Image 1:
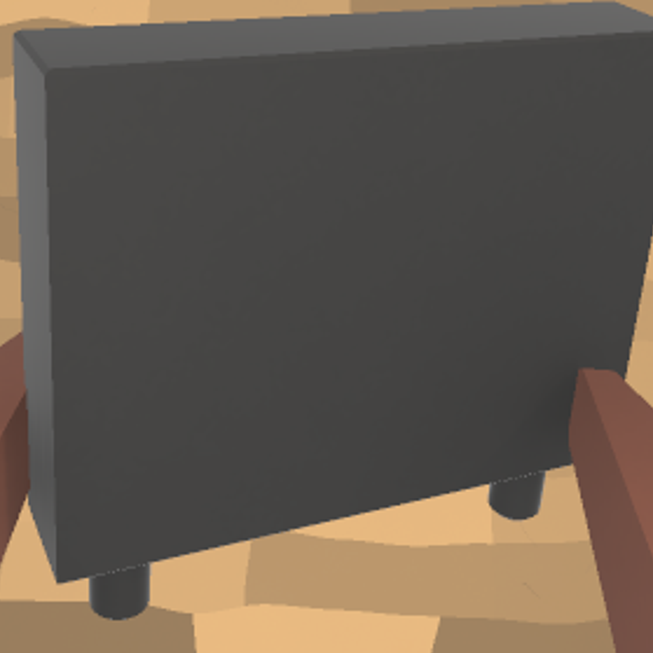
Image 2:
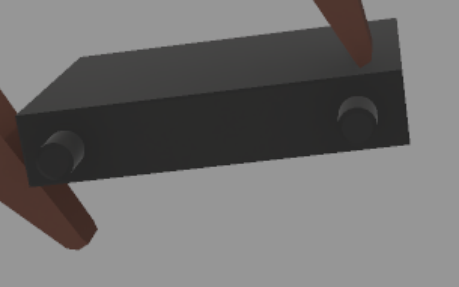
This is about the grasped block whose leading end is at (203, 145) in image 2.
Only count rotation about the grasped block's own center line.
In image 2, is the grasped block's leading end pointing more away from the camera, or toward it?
toward
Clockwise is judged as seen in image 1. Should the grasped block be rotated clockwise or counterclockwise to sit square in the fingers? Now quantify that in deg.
clockwise, 27°
